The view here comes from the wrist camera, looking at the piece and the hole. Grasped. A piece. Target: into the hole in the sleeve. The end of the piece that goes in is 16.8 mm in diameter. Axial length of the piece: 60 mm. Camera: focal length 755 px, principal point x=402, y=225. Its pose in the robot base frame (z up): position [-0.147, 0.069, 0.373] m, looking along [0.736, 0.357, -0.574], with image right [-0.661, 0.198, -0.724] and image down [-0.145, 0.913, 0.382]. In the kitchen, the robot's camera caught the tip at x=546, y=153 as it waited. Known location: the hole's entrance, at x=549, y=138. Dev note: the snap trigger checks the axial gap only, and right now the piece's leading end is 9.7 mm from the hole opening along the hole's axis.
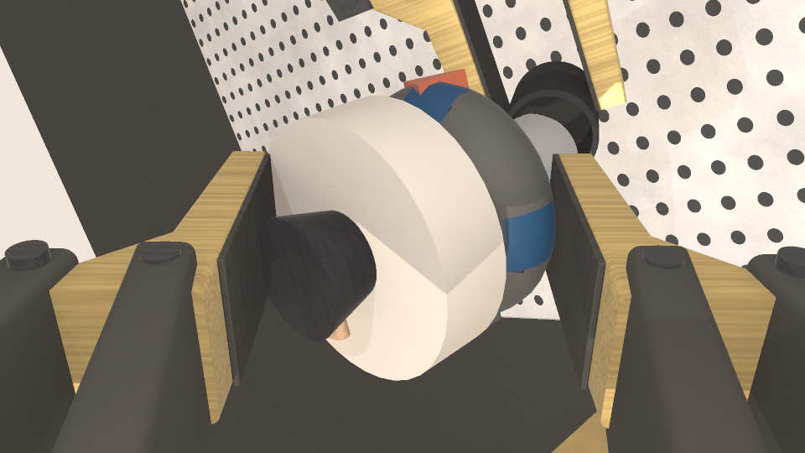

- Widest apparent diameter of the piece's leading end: 75 px
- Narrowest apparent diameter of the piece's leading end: 57 px
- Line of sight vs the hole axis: 17°
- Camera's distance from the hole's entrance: 15.6 cm
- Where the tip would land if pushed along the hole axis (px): x=549, y=138
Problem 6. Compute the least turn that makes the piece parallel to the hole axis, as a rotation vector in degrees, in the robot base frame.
[-1, -33, -1]
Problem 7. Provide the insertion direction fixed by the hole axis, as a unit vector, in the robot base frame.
[0.57, 0.00, -0.82]
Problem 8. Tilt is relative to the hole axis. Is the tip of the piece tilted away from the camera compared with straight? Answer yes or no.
no
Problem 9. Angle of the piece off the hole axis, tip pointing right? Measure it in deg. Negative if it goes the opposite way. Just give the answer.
32
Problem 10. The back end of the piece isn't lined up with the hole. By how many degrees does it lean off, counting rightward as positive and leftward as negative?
-32°
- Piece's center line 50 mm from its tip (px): x=345, y=253
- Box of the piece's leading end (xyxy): [517, 116, 578, 188]
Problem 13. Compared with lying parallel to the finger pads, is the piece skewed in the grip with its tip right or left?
Right
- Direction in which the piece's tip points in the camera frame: [0.72, -0.36, 0.60]
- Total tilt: 33°
